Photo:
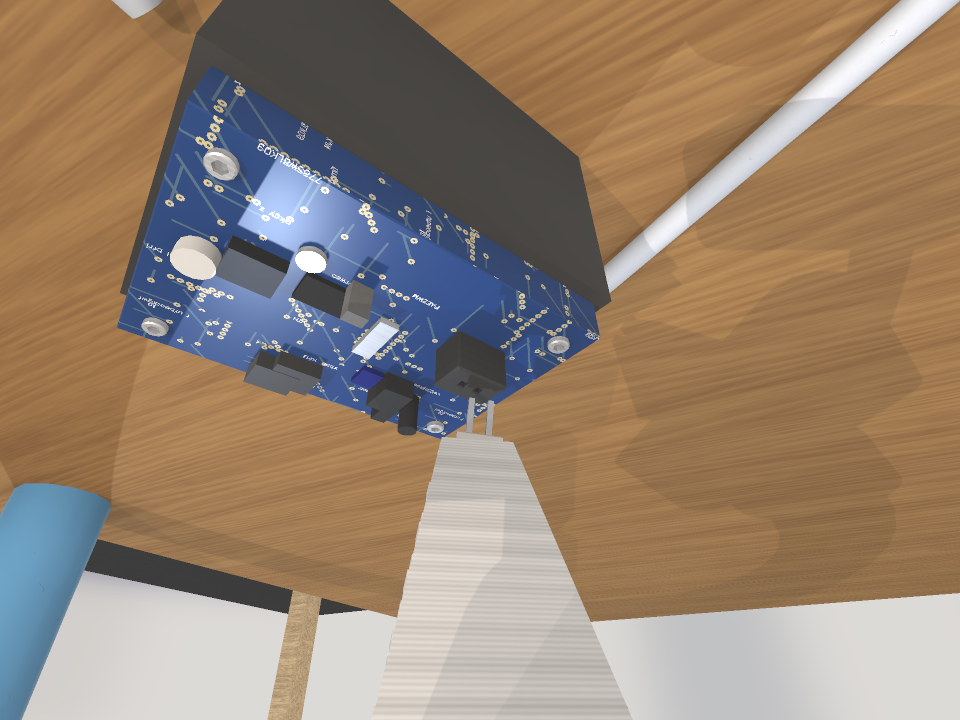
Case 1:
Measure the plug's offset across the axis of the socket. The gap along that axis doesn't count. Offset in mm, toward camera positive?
-2 mm
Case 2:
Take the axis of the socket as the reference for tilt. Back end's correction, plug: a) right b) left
a
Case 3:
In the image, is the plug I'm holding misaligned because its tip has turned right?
Yes
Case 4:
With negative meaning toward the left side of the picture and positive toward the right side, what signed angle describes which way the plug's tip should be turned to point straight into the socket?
-5°
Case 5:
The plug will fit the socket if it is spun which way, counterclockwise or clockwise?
clockwise
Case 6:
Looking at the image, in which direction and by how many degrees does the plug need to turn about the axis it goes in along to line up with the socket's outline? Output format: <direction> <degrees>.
clockwise 29
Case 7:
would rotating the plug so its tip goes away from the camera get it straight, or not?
yes
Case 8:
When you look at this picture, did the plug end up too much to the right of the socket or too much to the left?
right
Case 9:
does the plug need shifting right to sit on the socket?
no
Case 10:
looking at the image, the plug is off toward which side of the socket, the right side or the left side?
the right side
